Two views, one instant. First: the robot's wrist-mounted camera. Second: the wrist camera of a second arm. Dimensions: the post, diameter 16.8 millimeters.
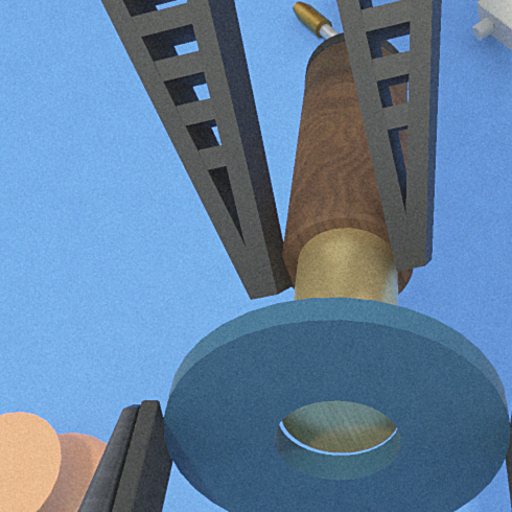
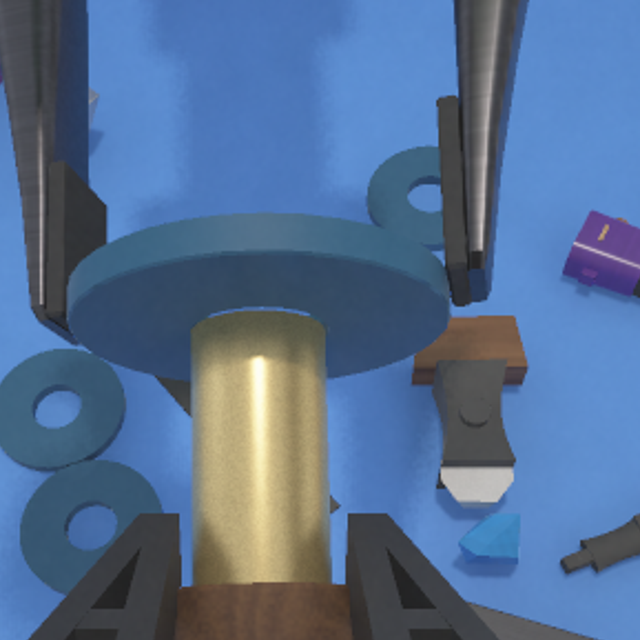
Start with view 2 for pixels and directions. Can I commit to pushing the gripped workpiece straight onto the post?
Yes. It's lined up and straight, so slide it straight on.
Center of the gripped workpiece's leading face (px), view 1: (338, 417)
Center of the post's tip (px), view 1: (340, 416)
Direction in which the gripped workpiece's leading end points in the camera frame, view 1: [0.00, -0.63, 0.77]
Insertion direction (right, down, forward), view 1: [0.00, -0.63, 0.77]
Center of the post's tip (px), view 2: (258, 334)
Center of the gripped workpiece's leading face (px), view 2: (259, 332)
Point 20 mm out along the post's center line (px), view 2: (255, 184)
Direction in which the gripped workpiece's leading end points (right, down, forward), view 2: [0.02, 0.99, -0.16]
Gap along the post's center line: 0 mm
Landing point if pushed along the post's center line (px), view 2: (259, 333)
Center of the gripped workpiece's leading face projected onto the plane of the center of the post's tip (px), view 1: (338, 416)
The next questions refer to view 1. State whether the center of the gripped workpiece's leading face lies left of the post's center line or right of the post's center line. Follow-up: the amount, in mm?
0 mm
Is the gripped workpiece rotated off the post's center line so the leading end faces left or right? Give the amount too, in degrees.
0°
